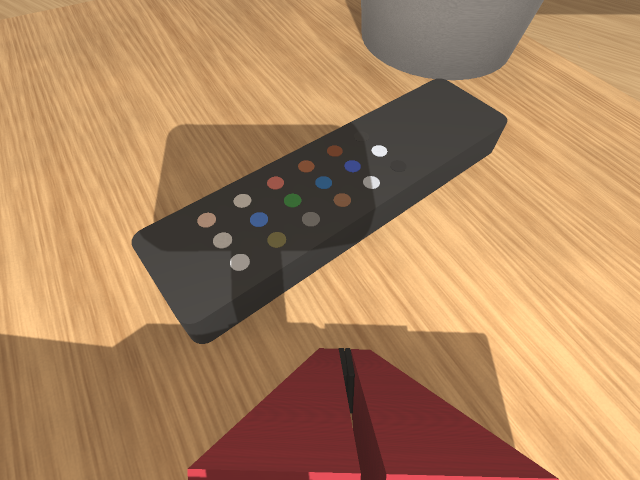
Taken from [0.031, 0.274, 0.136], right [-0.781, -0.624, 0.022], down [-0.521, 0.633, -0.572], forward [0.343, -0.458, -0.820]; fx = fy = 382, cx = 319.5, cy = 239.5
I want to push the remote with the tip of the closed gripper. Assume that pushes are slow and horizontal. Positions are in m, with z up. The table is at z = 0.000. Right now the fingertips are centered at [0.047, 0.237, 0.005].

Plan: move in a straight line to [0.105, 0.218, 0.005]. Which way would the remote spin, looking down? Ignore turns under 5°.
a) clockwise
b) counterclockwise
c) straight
a
